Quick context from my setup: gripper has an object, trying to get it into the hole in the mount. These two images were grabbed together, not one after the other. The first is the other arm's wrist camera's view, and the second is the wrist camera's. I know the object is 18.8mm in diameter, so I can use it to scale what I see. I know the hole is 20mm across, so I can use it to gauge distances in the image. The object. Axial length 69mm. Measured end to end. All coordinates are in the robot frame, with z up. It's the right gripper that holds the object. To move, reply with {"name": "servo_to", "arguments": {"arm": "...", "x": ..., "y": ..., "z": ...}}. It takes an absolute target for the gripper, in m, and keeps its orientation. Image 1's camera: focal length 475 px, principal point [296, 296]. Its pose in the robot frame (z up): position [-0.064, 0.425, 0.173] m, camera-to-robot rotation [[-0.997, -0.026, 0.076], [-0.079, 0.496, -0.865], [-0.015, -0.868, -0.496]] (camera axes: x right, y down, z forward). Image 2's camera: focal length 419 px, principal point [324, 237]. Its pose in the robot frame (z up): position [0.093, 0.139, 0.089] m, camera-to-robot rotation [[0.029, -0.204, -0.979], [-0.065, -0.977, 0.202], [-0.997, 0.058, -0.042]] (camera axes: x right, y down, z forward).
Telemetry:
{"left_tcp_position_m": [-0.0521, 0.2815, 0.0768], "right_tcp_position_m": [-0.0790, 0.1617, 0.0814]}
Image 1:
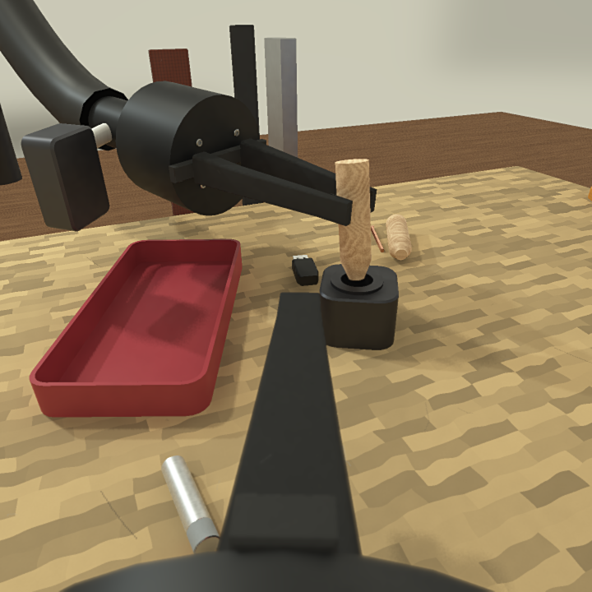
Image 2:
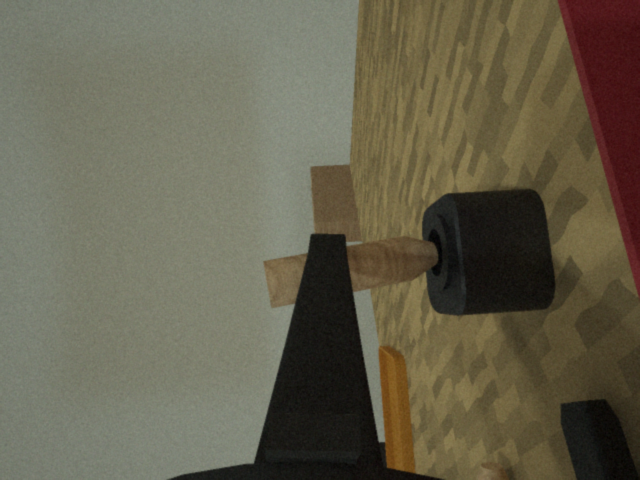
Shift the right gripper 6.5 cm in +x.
{"name": "servo_to", "arguments": {"arm": "right", "x": -0.0140, "y": 0.1617, "z": 0.0814}}
